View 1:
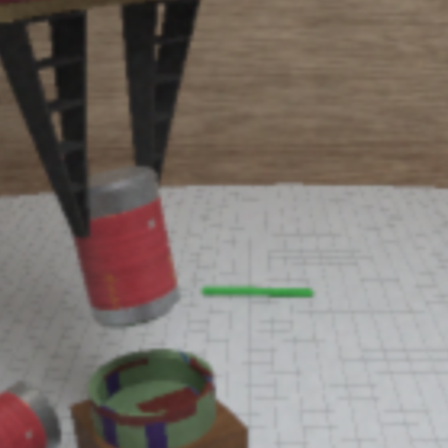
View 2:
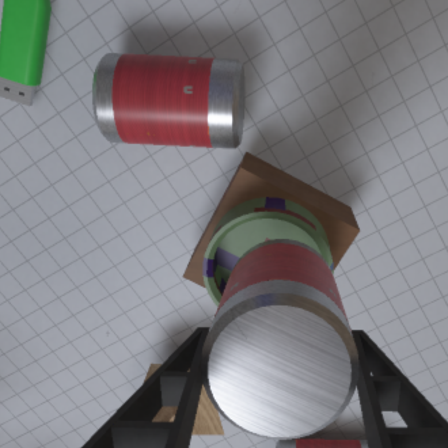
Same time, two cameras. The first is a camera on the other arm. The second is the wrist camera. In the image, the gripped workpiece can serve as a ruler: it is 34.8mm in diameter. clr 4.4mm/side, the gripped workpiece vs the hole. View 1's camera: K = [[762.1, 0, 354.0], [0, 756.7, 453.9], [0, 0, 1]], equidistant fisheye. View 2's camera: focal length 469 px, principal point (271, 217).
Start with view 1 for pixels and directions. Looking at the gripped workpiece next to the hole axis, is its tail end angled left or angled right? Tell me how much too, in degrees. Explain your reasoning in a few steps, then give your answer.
Leading end at (137, 311)
50 mm back along its center line: (109, 187)
If it were straight, that would be at (128, 188)
The difference has a component of 18.5 px left
At about 2.75 px/mm, that's 18.5 / 2.75 = 6.7 mm
Its tail end leans asin(6.7 / 50) = 8° that way, so its leading end points right
Final answer: left, 8 degrees

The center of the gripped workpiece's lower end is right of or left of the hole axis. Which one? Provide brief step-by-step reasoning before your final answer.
Leading end at (137, 311), hole at (150, 380)
Gap along the axis ≈ 26.3 mm
Pushed straight in, it lands at (143, 369)
Its miss has a component of 6.0 px left
Scale that way ≈ 2.49 px/mm
Offset = 6.0 / 2.49 = 2.4 mm
Final answer: left

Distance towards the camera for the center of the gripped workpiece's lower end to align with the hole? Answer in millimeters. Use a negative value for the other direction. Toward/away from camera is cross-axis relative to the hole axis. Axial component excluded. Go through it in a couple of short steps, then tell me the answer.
View 1: leading end at (137, 311), hole at (150, 380)
View 2: leading end at (281, 288), hole at (267, 273)
Let g be the gap along the axis, d the offset away from view 1's camera, and s the offset to the right in view 1
s ≈ -2.4 mm
In view 1 it looks 27.3 mm out along the axis: 0.86 g + 0.51 d = 27.3
In view 2 it looks 4.8 mm out along the axis: 0.46 g - 0.62 d + 0.64 s = 4.8
Solving: g = 26.3 mm, d = 9.3 mm
Final answer: 9.3

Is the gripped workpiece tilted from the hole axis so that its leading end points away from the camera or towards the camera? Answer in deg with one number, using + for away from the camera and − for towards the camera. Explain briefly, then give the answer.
If it were straight, the gripped workpiece would be seen about 64° from end-on
It's seen about 71° from end-on
Its tail end leans 71 - 64 = 7° away from the camera, so its leading end points towards the camera
Final answer: -7

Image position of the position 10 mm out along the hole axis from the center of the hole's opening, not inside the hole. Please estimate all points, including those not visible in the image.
(148, 358)

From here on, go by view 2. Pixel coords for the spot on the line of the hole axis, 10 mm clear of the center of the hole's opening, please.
(267, 285)

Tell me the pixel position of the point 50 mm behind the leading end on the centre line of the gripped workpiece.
(279, 363)

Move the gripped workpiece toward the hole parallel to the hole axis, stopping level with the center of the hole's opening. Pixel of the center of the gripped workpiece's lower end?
(282, 254)

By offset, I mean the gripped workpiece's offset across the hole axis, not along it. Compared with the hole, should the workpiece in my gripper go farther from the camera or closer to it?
It should go farther from the camera.

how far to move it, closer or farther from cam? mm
farther, 8.0 mm

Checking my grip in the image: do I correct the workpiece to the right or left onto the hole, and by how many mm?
Left, 5.2 mm

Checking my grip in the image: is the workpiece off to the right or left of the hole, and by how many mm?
Right, 5.2 mm
